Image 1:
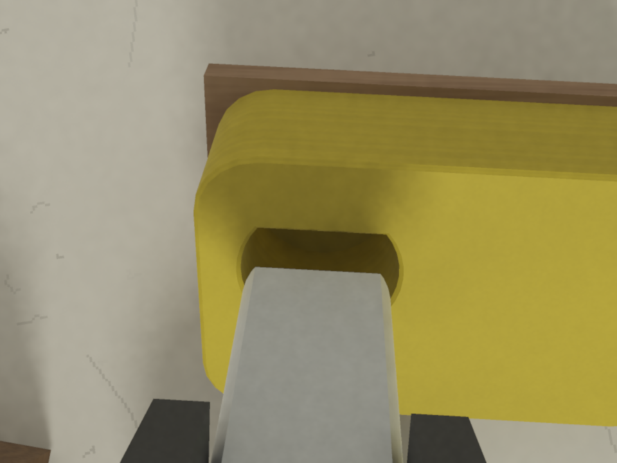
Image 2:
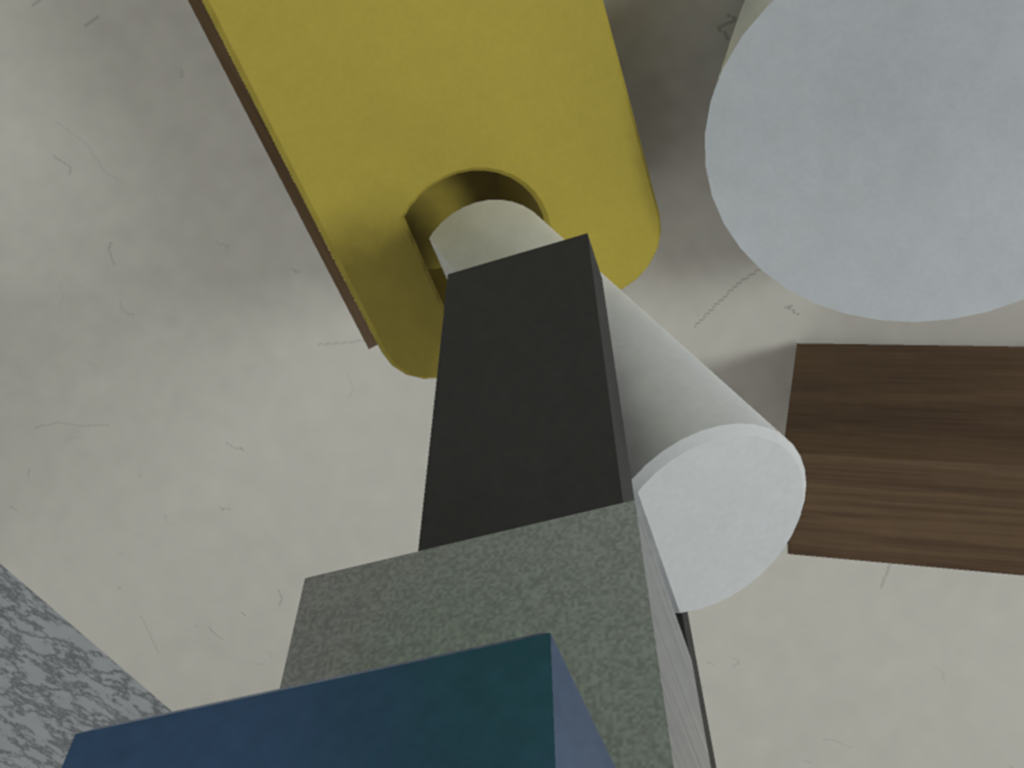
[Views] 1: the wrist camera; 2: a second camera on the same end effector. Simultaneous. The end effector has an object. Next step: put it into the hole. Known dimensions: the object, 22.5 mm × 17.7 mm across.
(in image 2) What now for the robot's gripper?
It's lined up and straight, so guide it straight in.
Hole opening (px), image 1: (319, 274)
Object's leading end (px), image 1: (316, 300)
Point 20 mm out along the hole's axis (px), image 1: (315, 362)
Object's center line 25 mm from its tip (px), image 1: (309, 429)
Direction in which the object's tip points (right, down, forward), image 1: [0.04, -0.56, 0.83]
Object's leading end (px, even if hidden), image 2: (486, 268)
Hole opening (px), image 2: (473, 250)
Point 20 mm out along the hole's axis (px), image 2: (516, 299)
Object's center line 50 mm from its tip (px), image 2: (629, 434)
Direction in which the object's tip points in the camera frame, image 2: [-0.34, -0.47, 0.81]
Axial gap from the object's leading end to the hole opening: 7 mm
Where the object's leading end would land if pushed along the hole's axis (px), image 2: (472, 252)
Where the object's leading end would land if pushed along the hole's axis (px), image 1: (317, 272)

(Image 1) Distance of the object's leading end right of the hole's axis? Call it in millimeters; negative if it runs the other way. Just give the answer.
0

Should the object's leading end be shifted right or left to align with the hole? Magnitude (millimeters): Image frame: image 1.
0 mm
